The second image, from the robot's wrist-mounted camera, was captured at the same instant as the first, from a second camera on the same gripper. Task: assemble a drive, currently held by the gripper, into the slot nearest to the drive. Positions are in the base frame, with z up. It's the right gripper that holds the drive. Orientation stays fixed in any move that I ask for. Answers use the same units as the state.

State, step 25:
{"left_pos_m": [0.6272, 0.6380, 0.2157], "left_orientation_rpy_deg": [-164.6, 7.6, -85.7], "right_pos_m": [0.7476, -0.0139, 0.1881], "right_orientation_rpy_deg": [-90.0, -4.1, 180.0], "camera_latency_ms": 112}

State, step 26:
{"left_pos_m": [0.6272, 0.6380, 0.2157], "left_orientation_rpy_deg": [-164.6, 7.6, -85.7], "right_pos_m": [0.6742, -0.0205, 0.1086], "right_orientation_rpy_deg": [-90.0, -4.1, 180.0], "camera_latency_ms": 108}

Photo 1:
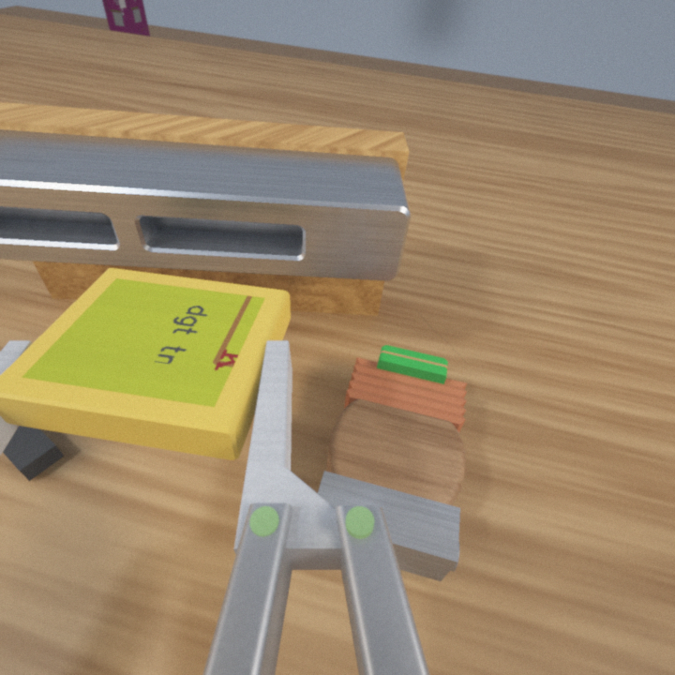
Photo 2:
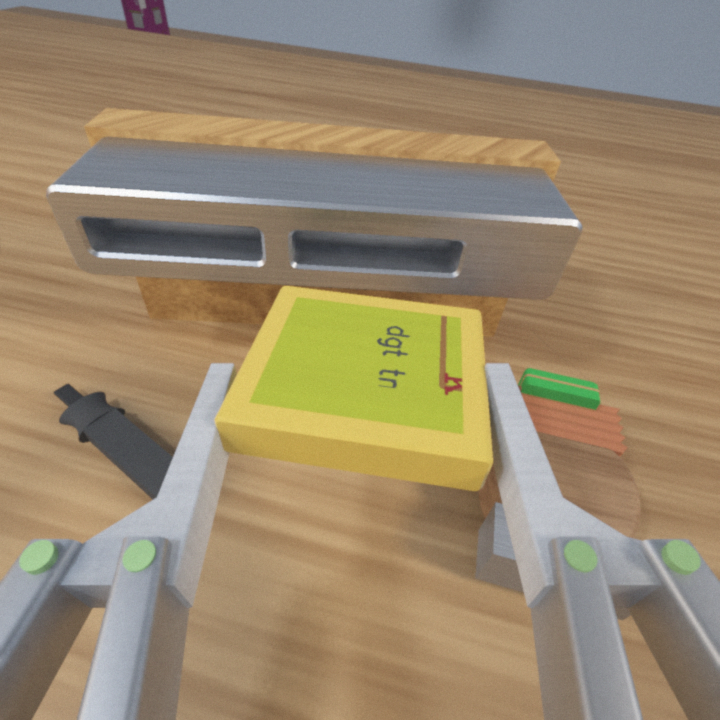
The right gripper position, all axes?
[0.6742, -0.0205, 0.1086]
